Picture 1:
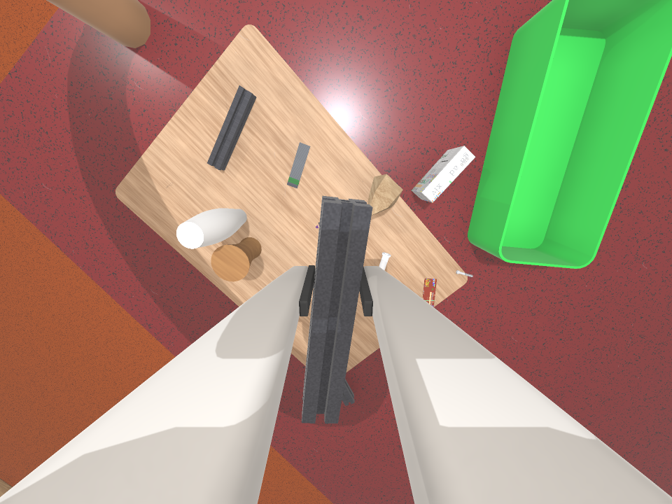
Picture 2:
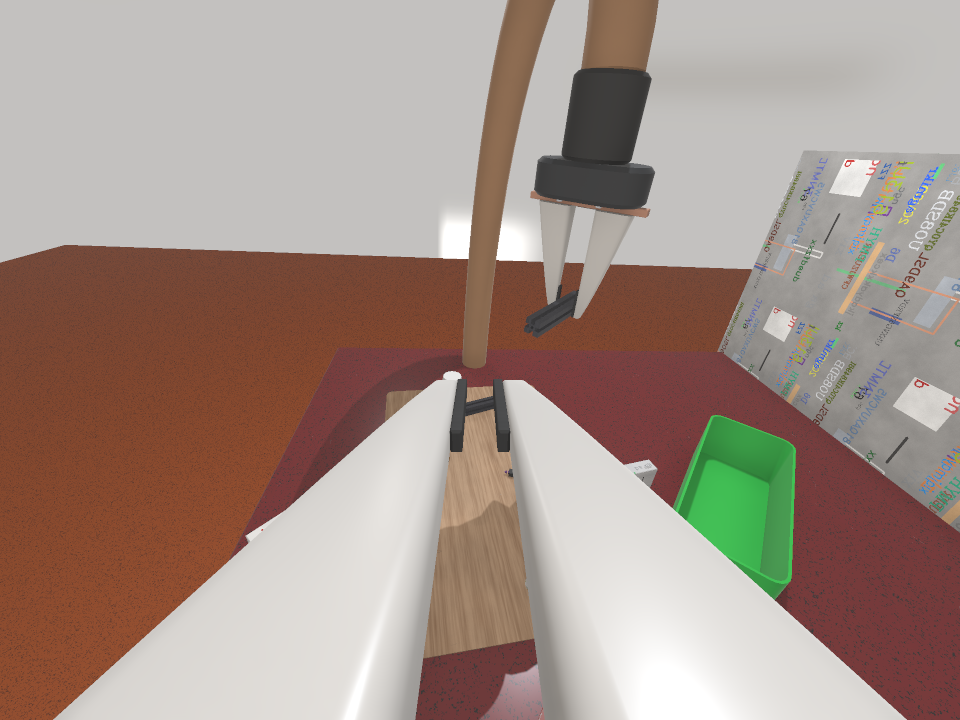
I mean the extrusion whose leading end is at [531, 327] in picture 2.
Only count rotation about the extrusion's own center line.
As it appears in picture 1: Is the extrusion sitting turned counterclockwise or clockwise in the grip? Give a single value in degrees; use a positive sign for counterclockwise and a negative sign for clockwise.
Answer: 5
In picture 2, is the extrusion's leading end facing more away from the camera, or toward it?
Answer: Toward
